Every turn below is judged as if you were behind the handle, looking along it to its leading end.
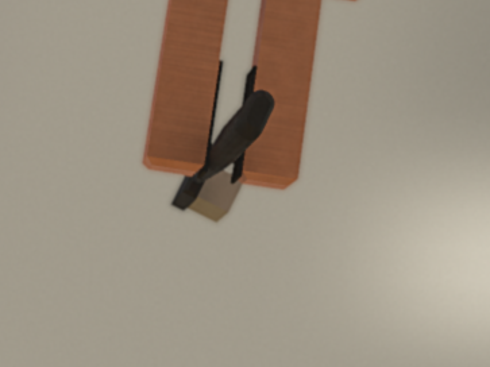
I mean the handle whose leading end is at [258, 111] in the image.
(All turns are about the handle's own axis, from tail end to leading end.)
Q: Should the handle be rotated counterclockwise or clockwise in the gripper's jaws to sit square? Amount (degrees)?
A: Clockwise, 18°
